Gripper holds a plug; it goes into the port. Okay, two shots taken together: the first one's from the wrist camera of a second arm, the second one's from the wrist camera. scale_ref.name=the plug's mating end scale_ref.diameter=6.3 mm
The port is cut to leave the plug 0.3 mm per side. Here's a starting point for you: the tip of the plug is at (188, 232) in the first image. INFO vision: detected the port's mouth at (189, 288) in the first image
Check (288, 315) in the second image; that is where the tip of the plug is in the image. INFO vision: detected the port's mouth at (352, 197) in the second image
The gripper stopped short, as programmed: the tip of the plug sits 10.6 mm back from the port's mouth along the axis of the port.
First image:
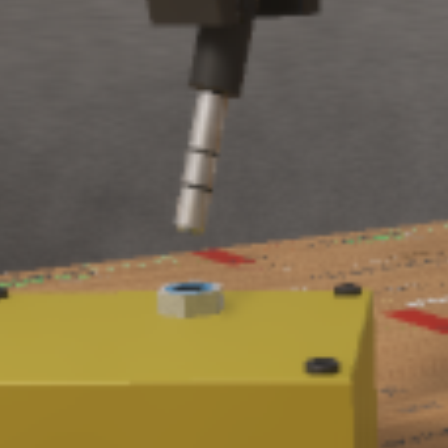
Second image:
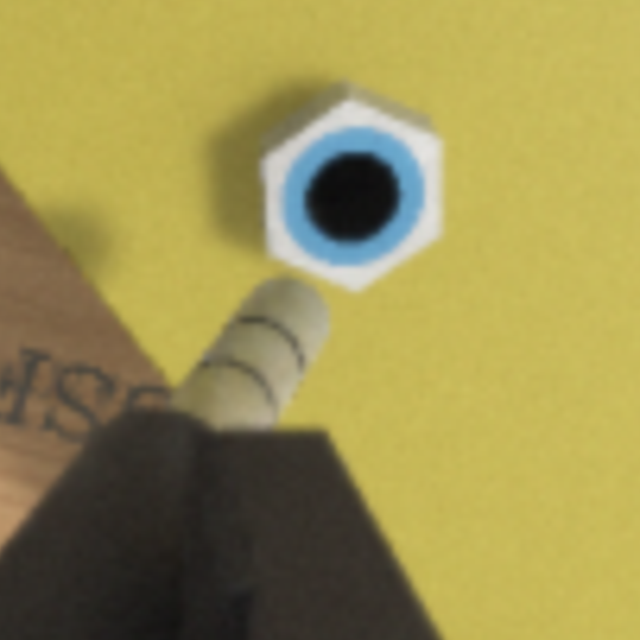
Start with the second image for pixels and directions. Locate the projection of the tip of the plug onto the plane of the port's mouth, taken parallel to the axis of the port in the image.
(278, 259)

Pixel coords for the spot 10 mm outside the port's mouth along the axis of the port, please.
(367, 248)

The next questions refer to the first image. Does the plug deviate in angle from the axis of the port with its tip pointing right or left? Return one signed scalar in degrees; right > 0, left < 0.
-14

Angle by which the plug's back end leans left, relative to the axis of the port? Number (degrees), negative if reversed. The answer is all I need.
-14

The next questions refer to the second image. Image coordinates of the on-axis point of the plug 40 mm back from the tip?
(110, 576)

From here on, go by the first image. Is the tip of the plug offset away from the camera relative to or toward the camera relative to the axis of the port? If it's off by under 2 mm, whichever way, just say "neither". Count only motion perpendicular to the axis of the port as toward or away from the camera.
Away

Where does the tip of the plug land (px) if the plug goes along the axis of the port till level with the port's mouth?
(192, 281)

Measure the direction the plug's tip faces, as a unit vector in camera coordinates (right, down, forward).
[-0.20, 0.97, 0.11]

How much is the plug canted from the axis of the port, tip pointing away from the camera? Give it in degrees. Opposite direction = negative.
-11

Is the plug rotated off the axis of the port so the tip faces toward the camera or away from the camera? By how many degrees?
Toward, 11°

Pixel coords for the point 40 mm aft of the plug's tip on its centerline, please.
(222, 43)
